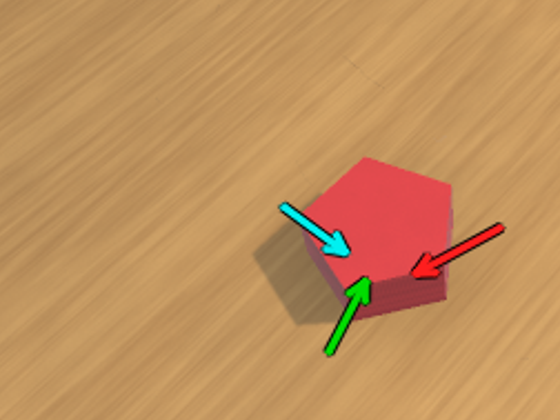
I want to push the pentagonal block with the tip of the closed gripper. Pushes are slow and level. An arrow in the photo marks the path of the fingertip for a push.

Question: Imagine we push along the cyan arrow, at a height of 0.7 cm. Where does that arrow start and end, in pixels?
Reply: From (283, 206) to (345, 252)

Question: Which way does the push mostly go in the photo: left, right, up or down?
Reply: right

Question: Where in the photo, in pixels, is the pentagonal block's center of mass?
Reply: (383, 239)

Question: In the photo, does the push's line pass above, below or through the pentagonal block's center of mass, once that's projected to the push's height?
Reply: Below it

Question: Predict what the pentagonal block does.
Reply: It slides, and turns counterclockwise by about 30° (seen from above).
